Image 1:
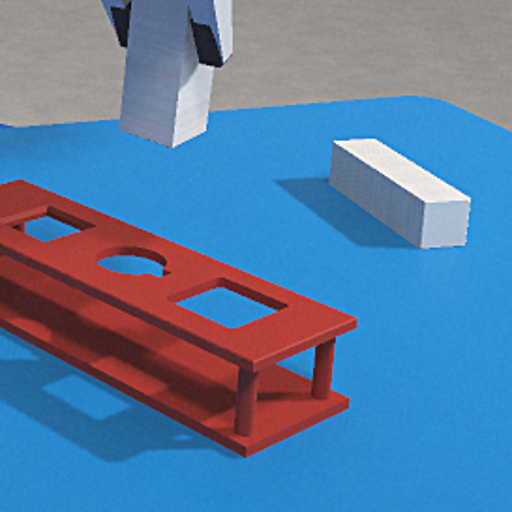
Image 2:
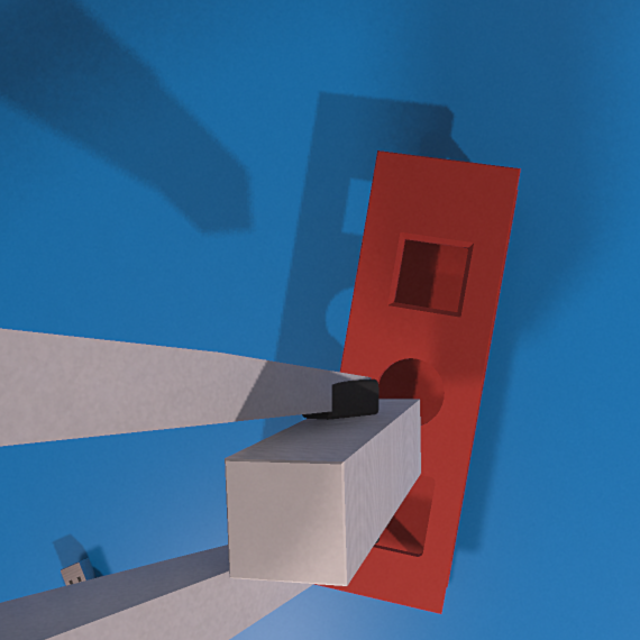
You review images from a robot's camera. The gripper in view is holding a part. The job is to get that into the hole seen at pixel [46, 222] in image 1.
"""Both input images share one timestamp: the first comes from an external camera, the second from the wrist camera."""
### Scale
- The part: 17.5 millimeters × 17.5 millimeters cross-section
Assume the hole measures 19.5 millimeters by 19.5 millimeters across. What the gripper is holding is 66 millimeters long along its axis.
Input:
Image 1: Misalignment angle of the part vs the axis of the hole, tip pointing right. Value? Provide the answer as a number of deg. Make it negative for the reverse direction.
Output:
-2
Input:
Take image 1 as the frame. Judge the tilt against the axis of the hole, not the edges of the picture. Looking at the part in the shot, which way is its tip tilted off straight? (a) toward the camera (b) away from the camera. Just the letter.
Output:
b
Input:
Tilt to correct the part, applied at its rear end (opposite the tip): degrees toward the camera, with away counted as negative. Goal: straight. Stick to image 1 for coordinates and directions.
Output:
-5°
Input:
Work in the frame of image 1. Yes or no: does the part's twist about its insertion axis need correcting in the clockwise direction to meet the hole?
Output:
Yes
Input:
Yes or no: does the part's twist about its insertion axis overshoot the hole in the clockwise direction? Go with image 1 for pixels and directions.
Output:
No
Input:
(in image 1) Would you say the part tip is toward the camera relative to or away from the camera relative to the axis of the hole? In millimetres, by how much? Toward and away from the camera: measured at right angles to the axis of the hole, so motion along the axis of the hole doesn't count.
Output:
toward, 30 mm
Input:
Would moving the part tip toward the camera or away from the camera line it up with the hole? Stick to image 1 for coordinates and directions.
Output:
away
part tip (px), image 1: [162, 131]
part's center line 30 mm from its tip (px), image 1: [173, 30]
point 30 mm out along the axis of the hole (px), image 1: [49, 130]
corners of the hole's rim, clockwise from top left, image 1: [1, 220], [47, 207], [90, 225], [44, 239]
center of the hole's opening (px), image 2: [430, 274]
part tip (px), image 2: [384, 435]
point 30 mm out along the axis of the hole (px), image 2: [418, 258]
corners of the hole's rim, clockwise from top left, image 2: [404, 237], [468, 246], [456, 311], [392, 301]
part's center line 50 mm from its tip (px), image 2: [319, 491]
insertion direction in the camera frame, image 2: [0.16, -0.01, 0.99]
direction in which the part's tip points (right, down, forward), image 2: [0.20, -0.09, 0.98]
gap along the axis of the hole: 42 mm
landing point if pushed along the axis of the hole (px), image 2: [407, 420]
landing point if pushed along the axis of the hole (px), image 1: [153, 268]
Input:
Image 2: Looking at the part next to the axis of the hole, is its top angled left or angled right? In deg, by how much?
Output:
left, 3°
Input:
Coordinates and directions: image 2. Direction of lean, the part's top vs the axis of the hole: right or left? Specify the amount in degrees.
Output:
left, 3°
